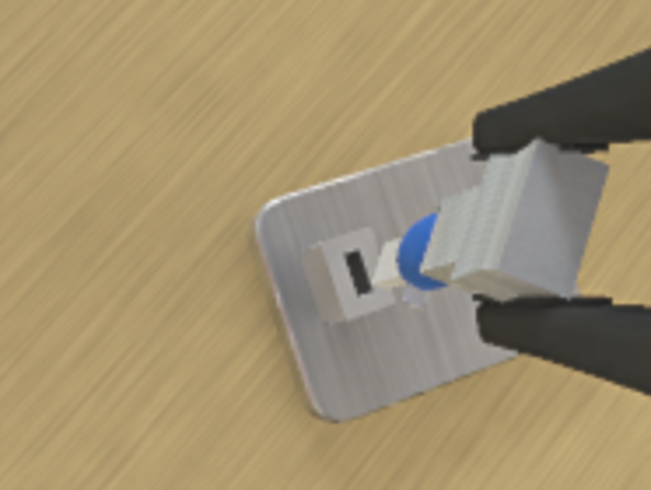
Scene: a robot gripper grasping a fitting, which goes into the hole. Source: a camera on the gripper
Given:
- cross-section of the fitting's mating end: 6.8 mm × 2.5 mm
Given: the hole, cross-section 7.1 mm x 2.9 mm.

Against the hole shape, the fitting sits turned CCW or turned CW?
CW

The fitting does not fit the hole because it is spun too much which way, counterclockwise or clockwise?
clockwise

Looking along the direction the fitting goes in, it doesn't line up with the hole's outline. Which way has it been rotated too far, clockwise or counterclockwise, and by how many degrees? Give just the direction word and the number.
clockwise 39

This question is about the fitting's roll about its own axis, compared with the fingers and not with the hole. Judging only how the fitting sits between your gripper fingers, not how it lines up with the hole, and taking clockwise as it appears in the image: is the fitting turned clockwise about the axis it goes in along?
Yes

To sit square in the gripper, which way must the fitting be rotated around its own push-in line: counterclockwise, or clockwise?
It must be rotated counterclockwise, by 23 degrees.

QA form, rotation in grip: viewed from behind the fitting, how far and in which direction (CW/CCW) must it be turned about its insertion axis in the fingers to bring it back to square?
23° CCW

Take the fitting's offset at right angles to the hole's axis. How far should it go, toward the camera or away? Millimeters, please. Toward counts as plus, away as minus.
+1.2 mm

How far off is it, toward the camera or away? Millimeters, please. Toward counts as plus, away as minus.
-1.2 mm
